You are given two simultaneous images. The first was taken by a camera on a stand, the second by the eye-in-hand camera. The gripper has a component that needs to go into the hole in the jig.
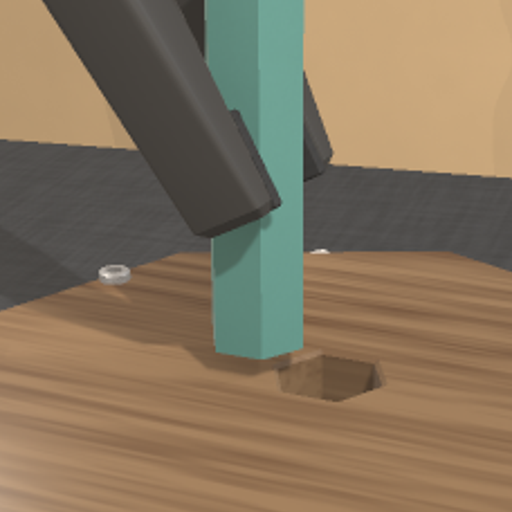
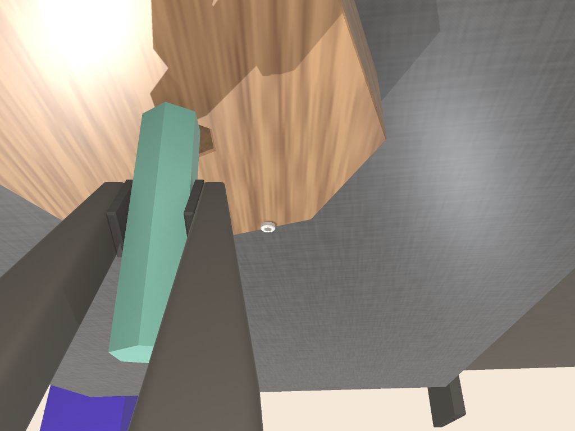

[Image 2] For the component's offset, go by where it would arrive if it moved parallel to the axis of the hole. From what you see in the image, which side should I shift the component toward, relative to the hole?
The right

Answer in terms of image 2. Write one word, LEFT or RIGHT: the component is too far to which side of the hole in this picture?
LEFT

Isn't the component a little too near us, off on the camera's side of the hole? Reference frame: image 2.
Yes

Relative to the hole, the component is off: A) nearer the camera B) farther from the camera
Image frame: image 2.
A

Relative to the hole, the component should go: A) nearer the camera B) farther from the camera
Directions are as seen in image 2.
B

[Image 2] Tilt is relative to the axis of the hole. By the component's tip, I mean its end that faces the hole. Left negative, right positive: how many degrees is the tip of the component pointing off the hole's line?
-2°

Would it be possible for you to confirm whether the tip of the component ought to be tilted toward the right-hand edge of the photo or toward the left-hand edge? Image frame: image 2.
It ought to be tilted toward the right-hand edge.

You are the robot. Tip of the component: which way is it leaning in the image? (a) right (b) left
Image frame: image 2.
b
